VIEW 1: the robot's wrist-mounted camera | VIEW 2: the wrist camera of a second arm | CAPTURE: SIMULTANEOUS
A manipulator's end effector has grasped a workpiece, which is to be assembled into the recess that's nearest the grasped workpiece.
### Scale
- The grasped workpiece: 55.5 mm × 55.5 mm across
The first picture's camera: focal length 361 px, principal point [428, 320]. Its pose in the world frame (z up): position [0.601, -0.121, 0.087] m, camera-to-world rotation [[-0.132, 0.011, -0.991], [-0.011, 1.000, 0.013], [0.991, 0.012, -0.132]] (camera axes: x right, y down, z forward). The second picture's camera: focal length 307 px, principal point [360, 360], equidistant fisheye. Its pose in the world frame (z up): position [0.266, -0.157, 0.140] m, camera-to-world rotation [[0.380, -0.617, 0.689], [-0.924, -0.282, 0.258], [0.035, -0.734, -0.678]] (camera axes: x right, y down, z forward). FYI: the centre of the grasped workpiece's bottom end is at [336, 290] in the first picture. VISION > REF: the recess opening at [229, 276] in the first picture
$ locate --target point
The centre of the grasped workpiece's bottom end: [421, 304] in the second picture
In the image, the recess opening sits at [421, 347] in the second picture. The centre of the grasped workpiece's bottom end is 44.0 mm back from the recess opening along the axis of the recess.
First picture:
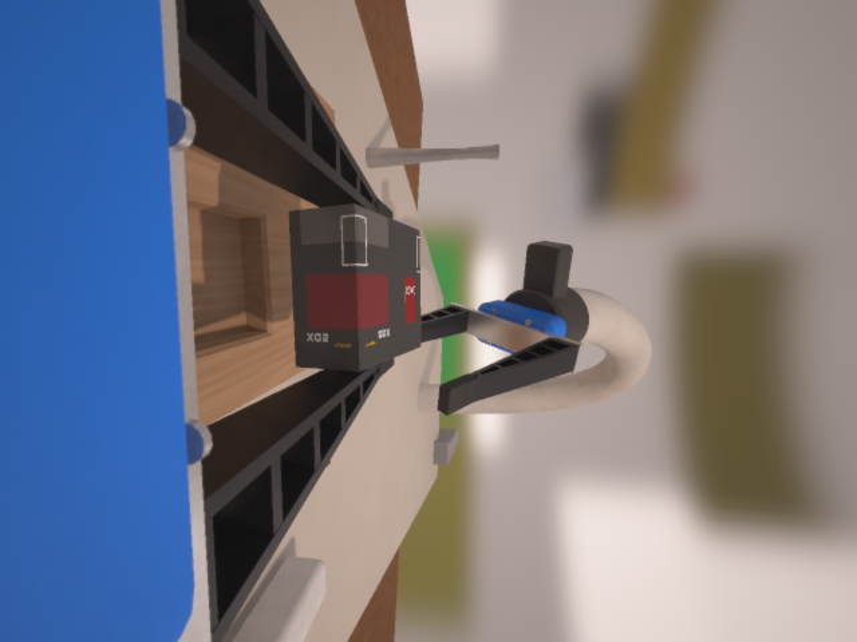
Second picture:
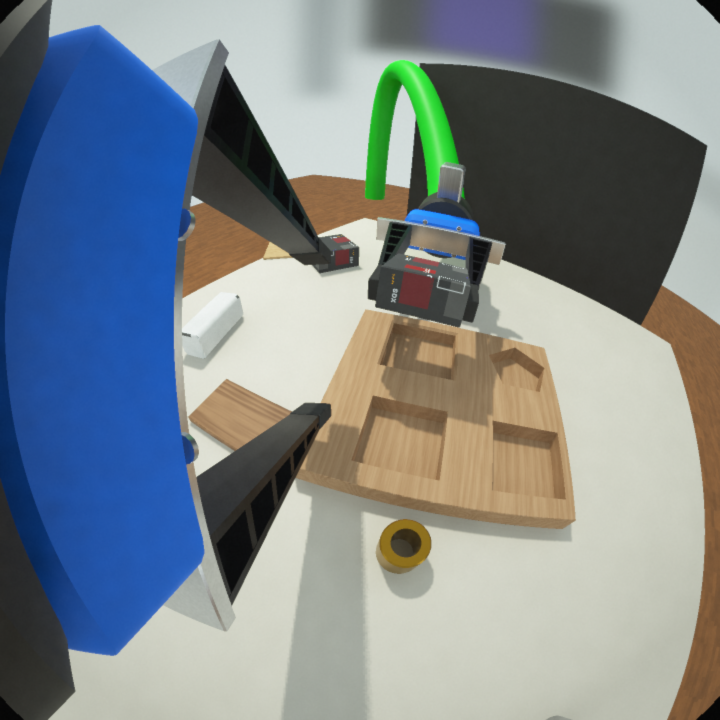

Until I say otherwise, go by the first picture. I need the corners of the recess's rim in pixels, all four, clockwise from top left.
[165, 192], [263, 217], [271, 332], [181, 357]
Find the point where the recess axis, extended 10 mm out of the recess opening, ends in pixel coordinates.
[251, 276]
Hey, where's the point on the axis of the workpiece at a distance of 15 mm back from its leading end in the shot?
[367, 289]
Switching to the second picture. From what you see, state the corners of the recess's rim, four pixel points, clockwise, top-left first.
[394, 321], [456, 334], [453, 378], [380, 362]
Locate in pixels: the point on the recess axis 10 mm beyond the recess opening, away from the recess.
[423, 337]
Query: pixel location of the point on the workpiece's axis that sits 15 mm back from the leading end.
[426, 284]
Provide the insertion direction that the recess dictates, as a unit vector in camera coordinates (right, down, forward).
[-0.03, 0.73, 0.68]
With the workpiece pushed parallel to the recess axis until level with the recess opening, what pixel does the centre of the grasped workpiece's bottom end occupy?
[413, 351]
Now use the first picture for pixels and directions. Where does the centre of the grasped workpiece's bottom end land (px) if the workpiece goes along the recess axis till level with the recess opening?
[241, 290]
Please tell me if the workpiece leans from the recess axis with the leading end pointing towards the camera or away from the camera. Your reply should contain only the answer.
Away
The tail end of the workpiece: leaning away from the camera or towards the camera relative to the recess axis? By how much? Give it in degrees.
12.8° towards
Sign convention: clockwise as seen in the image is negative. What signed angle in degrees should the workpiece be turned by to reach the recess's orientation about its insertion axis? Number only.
2.7
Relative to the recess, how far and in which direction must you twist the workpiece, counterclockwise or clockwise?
Twist it 2.7° counterclockwise.
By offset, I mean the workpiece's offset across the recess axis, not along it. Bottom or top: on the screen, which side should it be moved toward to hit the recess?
top
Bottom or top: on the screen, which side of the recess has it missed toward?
bottom
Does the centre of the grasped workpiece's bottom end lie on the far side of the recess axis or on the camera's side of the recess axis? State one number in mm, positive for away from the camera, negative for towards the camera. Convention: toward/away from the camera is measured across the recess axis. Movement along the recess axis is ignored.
7.6
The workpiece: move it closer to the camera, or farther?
Closer
